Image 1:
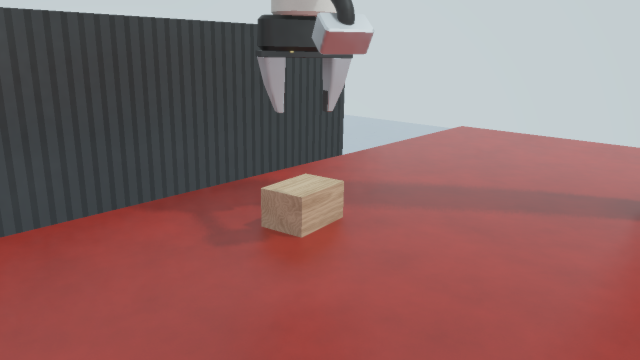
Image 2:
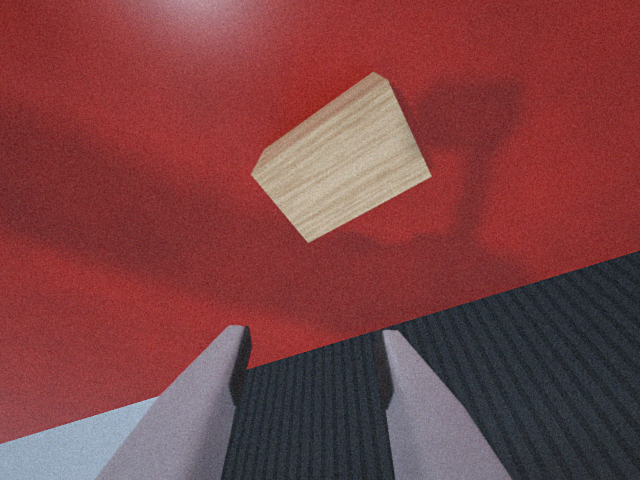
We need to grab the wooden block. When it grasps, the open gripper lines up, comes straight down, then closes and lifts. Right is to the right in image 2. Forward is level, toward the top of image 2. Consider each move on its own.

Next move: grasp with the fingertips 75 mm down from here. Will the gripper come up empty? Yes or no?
Yes

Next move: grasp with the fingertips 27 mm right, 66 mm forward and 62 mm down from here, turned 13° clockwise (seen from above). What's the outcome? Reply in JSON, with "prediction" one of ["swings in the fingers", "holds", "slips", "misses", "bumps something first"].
{"prediction": "misses"}

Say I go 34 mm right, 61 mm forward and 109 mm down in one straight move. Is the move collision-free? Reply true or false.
false
